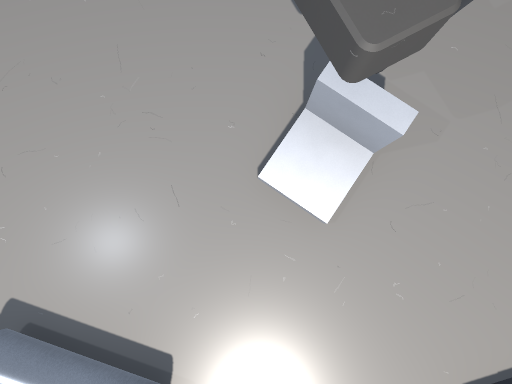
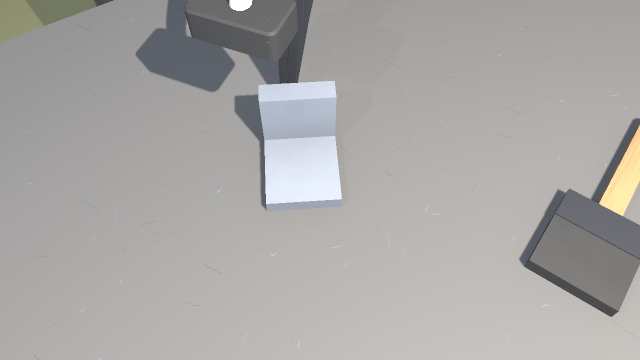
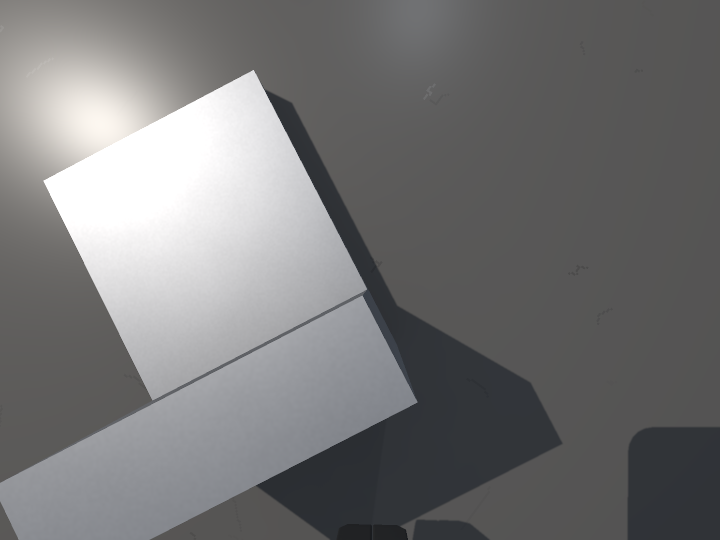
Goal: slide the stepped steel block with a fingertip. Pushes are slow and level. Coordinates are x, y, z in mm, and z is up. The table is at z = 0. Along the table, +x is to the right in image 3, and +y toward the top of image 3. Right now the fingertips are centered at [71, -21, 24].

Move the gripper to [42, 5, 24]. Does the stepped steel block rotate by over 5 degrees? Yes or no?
Yes

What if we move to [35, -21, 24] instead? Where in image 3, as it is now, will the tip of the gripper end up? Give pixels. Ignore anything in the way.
[202, 532]

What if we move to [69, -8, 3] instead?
[364, 438]

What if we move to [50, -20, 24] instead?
[271, 525]
